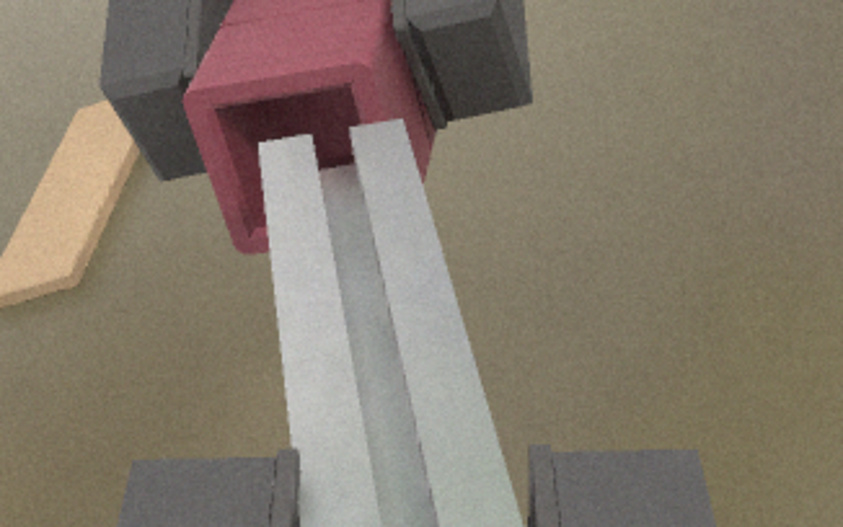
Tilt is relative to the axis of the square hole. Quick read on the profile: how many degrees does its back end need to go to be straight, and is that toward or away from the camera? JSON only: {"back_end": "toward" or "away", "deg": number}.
{"back_end": "away", "deg": 9}
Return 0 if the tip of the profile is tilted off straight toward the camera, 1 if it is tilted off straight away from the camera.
1
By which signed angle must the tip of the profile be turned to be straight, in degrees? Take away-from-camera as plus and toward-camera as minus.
-9°
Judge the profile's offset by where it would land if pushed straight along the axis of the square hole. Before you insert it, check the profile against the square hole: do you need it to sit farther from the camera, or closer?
Farther
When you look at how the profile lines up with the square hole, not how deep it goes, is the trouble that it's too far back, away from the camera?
No
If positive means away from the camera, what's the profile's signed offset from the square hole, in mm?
-4.9 mm
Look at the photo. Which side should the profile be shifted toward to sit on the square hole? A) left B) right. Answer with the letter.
A
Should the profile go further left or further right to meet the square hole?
left
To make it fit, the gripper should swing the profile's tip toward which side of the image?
Right
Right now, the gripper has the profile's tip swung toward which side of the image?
Left
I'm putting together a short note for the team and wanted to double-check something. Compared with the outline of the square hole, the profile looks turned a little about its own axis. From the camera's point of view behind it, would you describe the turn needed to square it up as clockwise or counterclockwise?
Counterclockwise
